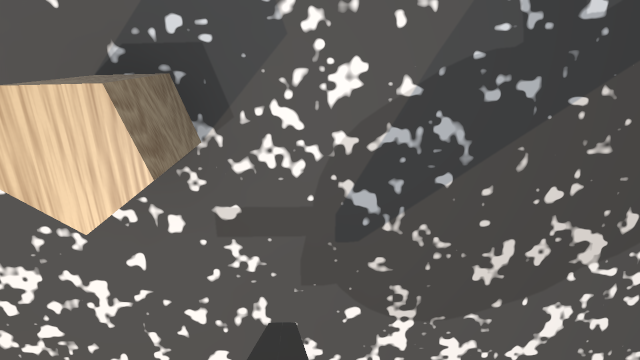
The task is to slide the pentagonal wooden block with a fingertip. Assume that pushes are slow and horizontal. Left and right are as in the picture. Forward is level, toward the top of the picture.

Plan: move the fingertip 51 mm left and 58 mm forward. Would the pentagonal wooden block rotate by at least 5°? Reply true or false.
true

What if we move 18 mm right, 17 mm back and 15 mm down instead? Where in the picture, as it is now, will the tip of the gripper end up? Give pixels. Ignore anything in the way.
[336, 340]

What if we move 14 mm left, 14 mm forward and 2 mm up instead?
[233, 299]
